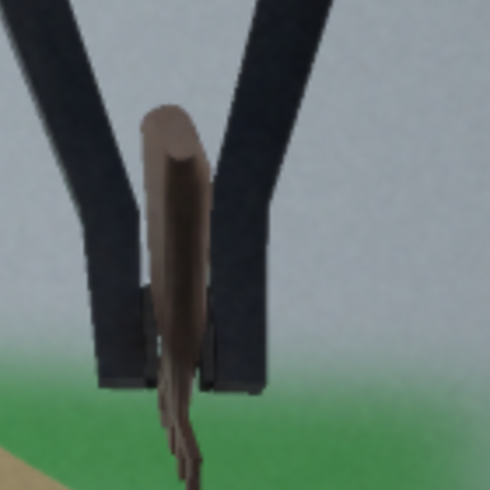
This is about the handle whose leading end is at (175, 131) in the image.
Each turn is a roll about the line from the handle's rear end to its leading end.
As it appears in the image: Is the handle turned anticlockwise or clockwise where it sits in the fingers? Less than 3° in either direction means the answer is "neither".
Anticlockwise
